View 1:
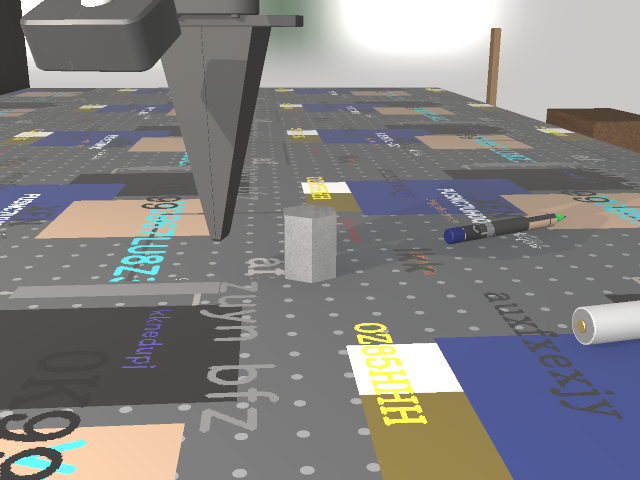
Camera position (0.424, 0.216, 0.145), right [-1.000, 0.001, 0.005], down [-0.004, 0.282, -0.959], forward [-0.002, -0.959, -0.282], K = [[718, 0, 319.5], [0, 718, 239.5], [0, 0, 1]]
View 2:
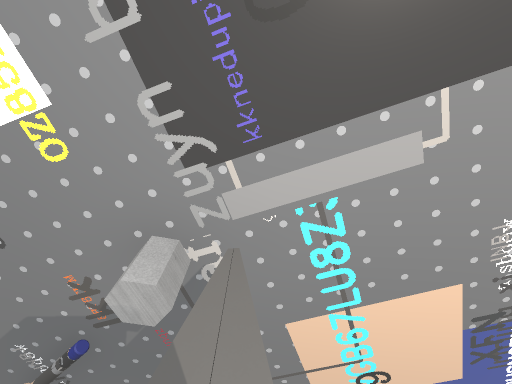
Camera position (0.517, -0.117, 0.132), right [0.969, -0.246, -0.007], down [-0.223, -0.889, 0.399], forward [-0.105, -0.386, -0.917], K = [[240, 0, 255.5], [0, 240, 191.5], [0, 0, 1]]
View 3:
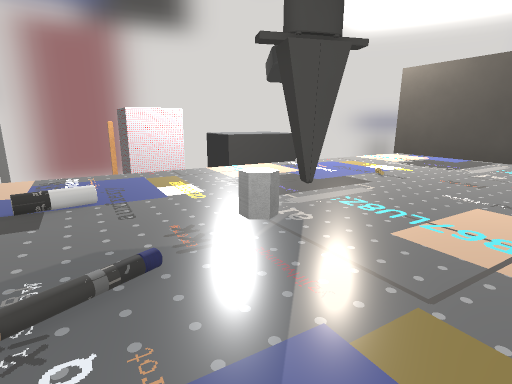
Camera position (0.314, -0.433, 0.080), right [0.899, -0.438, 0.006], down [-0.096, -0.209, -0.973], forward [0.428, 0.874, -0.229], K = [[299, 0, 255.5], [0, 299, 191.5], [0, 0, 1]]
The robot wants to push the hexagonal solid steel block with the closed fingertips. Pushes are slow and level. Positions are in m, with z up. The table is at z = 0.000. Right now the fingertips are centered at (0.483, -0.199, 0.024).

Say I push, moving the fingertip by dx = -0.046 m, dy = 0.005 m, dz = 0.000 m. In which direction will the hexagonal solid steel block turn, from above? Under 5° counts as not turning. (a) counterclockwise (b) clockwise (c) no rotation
a
